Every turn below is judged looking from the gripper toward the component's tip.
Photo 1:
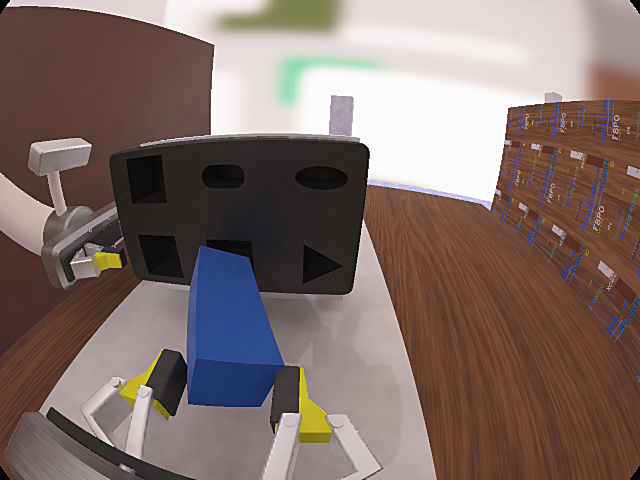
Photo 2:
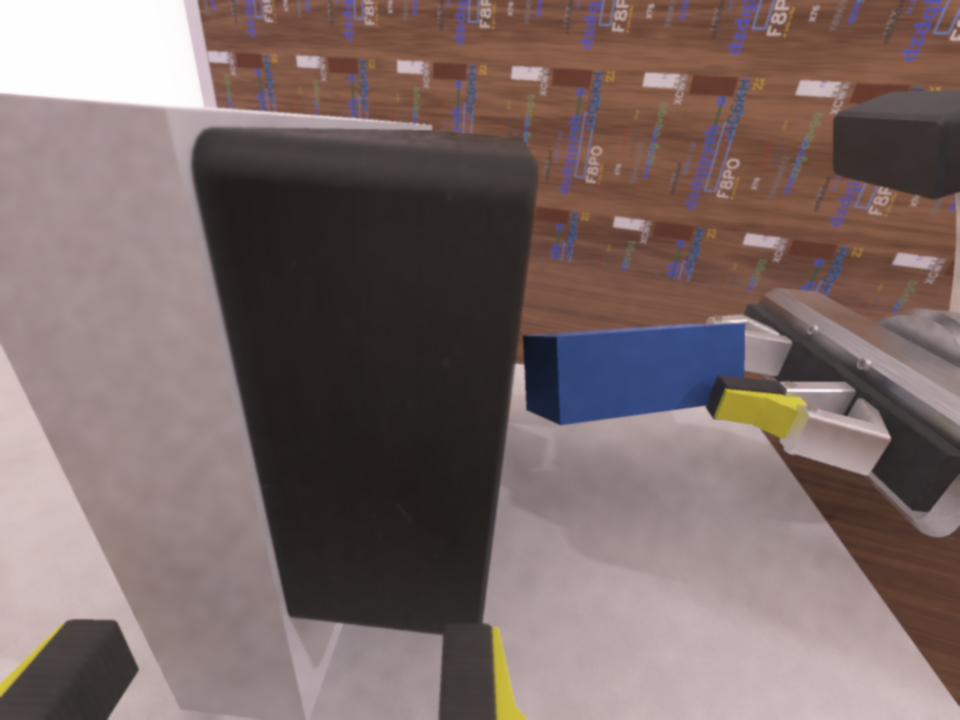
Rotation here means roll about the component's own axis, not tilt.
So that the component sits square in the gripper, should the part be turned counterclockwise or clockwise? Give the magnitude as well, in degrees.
counterclockwise, 23°

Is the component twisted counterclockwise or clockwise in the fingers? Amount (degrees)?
clockwise, 23°
